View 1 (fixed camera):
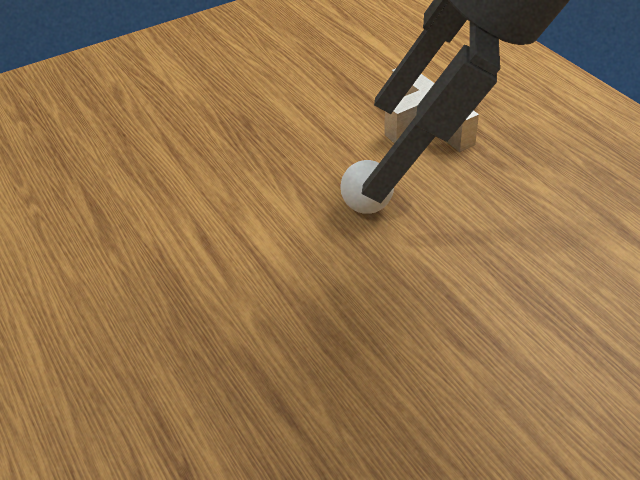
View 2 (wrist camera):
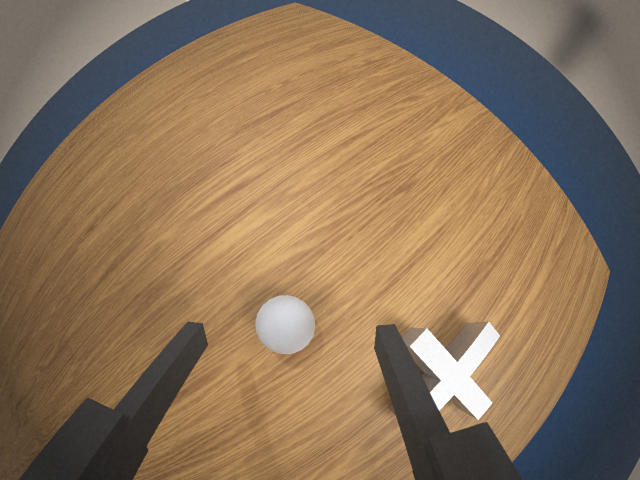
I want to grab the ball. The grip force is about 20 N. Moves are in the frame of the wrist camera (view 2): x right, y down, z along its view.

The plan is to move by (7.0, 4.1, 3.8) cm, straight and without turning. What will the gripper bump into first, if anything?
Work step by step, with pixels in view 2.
Path of the gripper's tip: (286, 339) to (395, 367)
Height above the table: 5.0 cm to 0.2 cm
After 3.3 cm, a finger hits the cross-shaped solid steel part at (418, 355).
Answer: The cross-shaped solid steel part
